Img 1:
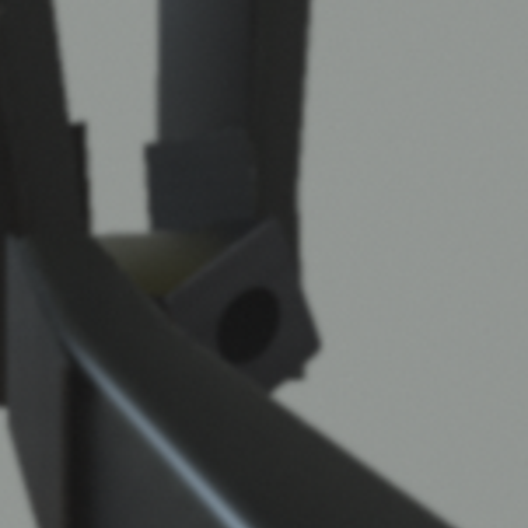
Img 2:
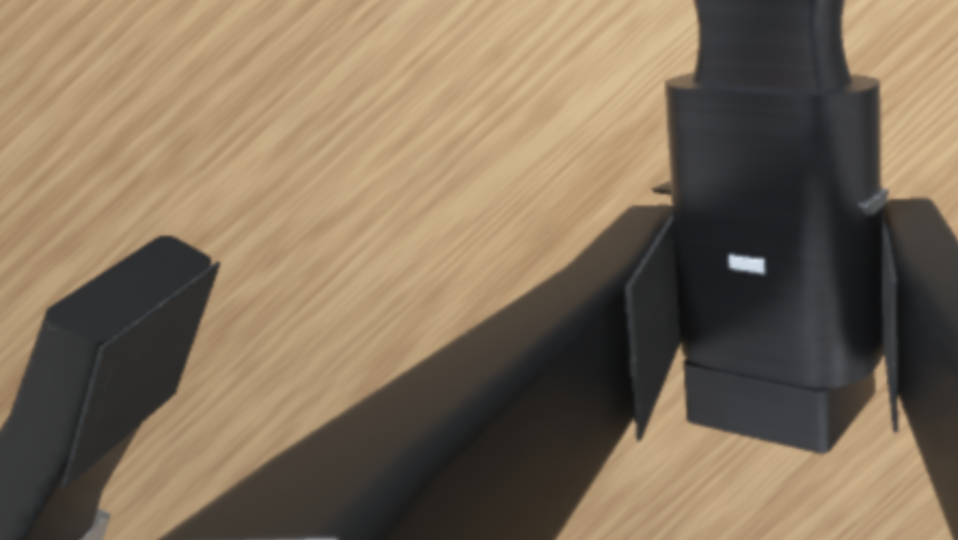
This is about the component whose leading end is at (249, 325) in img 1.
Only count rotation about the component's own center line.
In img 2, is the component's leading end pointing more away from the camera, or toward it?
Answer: away

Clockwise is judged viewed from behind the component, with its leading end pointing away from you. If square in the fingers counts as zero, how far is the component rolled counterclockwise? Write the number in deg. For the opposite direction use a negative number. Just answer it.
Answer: -25

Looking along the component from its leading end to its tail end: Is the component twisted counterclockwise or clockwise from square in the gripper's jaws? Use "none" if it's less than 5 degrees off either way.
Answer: counterclockwise

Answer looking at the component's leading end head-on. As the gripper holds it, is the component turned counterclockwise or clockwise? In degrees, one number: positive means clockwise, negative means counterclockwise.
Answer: -25
